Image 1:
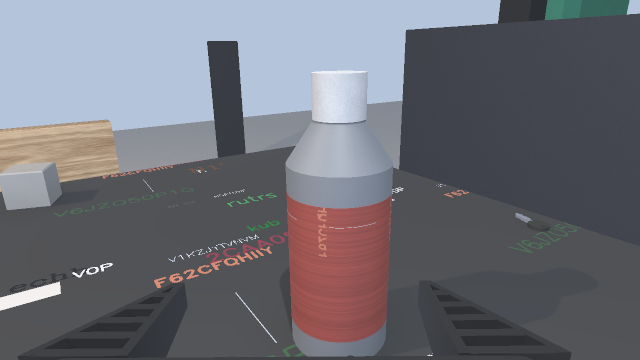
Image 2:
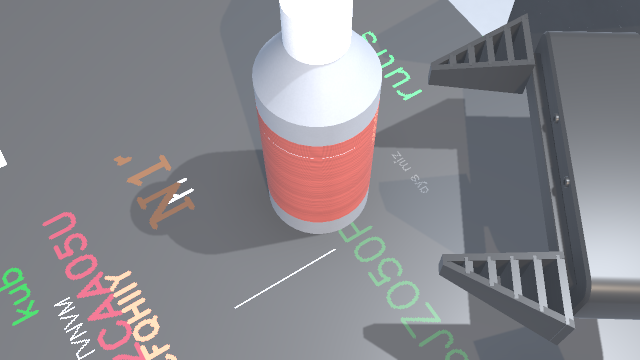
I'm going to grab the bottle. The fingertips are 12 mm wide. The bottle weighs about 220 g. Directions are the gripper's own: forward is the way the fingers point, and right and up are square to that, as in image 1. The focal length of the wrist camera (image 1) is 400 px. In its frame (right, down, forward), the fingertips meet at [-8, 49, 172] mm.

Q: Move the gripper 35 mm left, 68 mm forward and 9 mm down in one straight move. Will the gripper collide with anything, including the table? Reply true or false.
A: true

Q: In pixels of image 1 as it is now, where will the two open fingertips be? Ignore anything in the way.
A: [166, 242] and [333, 240]
